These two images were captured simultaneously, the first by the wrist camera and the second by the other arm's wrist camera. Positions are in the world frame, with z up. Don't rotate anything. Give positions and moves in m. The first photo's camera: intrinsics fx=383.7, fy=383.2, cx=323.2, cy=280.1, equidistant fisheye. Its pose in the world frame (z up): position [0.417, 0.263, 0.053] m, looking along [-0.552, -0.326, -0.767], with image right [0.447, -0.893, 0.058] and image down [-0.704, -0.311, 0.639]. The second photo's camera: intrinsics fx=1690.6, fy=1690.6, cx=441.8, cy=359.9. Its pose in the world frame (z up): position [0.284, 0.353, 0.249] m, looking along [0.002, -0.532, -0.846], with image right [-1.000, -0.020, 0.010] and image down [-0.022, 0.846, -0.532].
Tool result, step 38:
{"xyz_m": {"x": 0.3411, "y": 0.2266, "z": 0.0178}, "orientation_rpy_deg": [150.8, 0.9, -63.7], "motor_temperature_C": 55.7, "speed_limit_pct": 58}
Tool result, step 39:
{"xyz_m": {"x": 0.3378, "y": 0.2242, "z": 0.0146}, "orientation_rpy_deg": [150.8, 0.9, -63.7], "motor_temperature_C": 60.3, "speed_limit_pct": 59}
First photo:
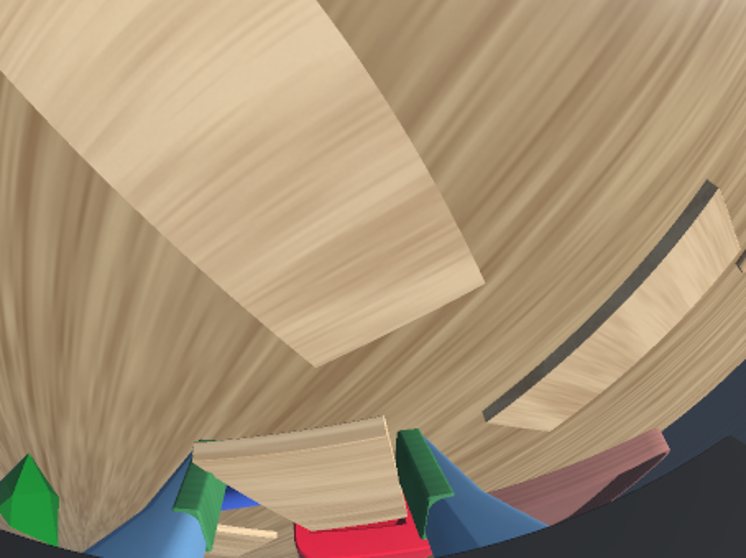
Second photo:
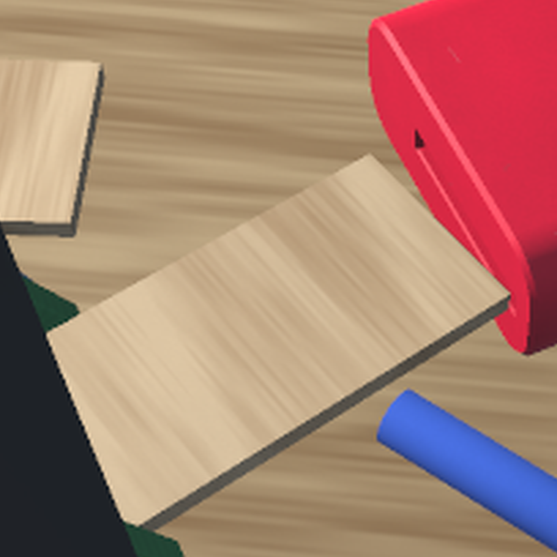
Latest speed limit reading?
59%
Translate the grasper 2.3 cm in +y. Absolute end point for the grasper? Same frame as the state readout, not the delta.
{"x": 0.3378, "y": 0.2472, "z": 0.0146}
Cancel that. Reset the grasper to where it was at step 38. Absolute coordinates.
{"x": 0.3411, "y": 0.2266, "z": 0.0178}
